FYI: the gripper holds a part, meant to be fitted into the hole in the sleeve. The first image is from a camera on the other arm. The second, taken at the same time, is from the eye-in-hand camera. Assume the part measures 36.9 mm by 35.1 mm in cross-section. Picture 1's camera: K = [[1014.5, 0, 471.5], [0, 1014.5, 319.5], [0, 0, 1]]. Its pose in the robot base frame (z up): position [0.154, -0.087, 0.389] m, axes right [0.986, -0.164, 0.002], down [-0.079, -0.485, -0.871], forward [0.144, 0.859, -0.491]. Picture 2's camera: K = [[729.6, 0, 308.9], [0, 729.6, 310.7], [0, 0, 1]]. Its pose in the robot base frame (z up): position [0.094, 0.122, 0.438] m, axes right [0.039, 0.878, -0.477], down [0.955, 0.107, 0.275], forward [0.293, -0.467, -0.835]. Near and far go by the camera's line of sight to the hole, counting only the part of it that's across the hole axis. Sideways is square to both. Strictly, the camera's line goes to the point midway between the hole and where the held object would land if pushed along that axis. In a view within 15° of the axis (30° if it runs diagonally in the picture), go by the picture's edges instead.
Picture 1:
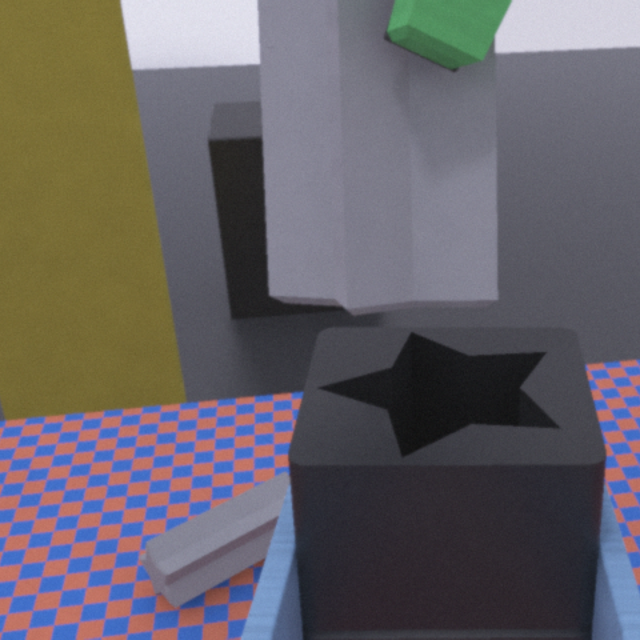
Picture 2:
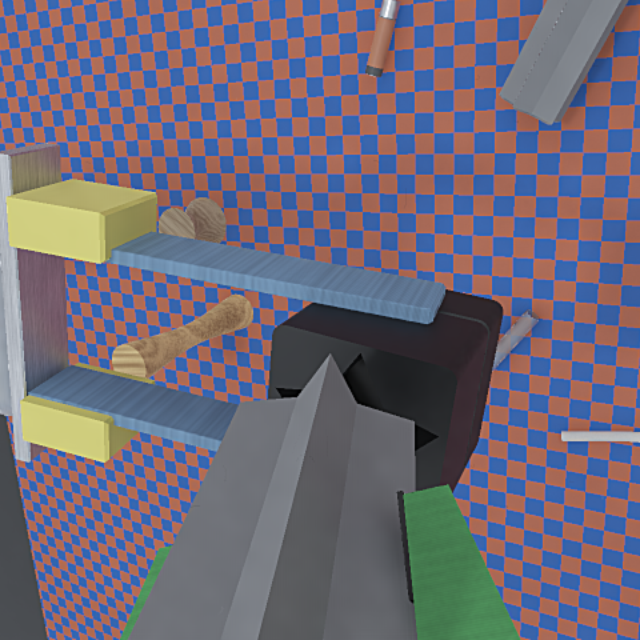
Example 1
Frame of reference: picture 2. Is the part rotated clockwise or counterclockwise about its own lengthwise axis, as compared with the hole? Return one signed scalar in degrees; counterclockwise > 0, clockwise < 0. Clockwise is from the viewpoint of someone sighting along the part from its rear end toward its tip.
2
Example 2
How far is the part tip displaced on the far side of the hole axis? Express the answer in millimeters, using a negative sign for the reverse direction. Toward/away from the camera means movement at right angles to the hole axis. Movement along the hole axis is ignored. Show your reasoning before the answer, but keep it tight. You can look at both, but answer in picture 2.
Picture 2: tip at [325, 433], hole at [350, 435]
Picture 1: tip at [393, 300], hole at [447, 387]
Let g be the gap along the axis, d the offset away from picture 2's camera, and s the offset to the right in picture 2
s ≈ -4.6 mm
In picture 2 it looks 3.3 mm out along the axis: 0.58 g + 0.81 d + 0.02 s = 3.3
In picture 1 it looks 13.8 mm out along the axis: 0.87 g - 0.25 d + 0.43 s = 13.8
Solving: g = 16.0 mm, d = -7.3 mm
=> -7.3
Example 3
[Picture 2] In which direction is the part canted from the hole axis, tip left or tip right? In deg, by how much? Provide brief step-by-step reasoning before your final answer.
Tip at [325, 433]
50 mm back along its center line: [289, 597]
If it were straight, that would be at [195, 575]
The difference has a component of 85.3 px right
At about 6.62 px/mm, that's 85.3 / 6.62 = 12.9 mm
Its rear end leans asin(12.9 / 50) = 15° that way, so its tip points left
=> 15° left
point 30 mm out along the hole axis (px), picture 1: [447, 217]
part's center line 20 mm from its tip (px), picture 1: [390, 173]
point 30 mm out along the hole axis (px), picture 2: [295, 501]
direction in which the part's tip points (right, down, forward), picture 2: [0.13, -0.34, 0.93]
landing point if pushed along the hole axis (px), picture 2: [353, 403]
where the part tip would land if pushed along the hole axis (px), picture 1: [395, 388]
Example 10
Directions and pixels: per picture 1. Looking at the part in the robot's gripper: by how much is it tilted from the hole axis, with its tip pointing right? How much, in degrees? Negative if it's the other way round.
0
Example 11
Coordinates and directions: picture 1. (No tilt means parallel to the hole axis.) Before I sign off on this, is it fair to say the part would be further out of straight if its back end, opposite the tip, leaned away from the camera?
Yes
